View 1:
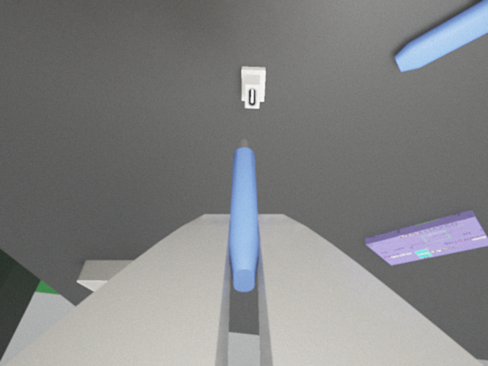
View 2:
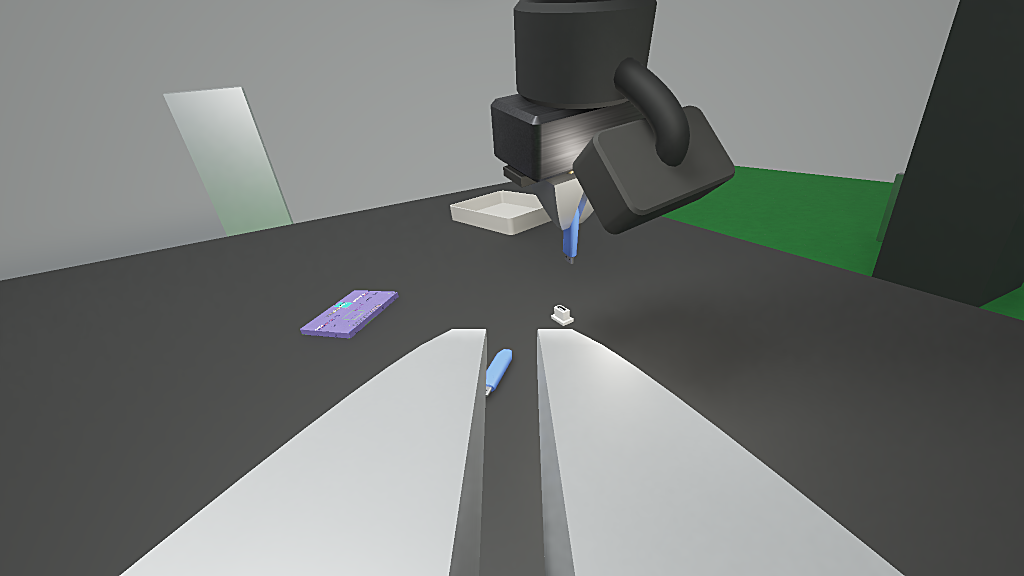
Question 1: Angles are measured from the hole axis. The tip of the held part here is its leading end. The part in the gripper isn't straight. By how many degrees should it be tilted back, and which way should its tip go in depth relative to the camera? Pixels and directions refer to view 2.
14°, tip toward the camera
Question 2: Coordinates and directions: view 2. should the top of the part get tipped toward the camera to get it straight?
no
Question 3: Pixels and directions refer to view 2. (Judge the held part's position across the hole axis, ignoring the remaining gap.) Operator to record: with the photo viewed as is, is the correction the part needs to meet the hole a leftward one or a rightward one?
Leftward
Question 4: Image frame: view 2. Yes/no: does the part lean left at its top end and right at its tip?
no
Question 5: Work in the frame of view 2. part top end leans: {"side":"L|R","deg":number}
{"side":"R","deg":5}
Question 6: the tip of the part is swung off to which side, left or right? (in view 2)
left
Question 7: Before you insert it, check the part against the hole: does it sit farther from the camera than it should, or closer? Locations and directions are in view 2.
Closer
